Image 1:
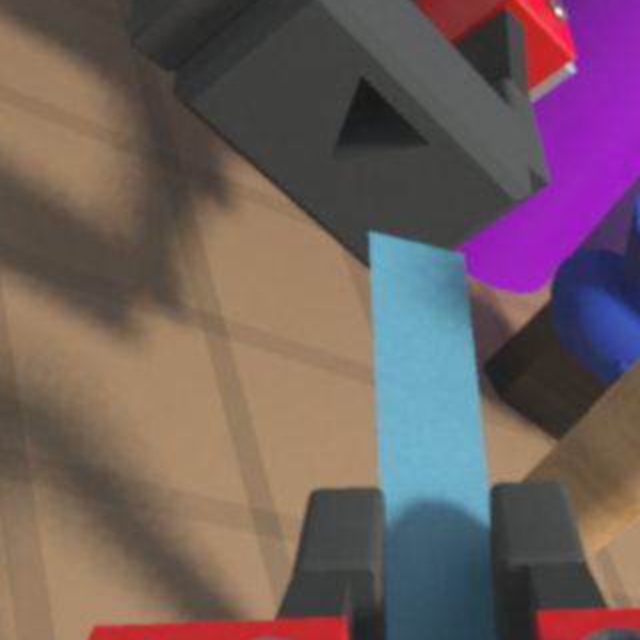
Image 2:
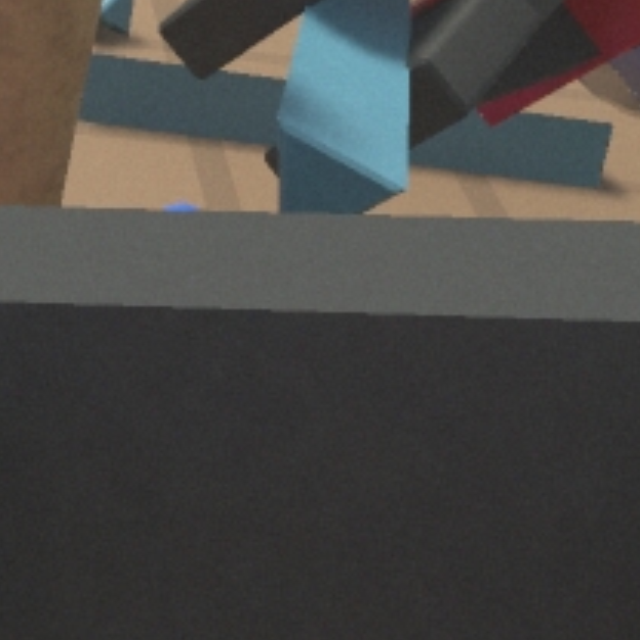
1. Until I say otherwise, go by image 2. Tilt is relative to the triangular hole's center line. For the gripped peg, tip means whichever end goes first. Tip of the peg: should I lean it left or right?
Left.
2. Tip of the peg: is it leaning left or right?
Right.
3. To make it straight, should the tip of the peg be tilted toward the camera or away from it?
The tip should be tilted 2° away from the camera.
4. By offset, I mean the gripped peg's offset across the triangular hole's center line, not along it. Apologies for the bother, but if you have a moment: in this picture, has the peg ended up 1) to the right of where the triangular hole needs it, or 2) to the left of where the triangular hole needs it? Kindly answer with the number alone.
2
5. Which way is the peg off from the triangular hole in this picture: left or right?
left
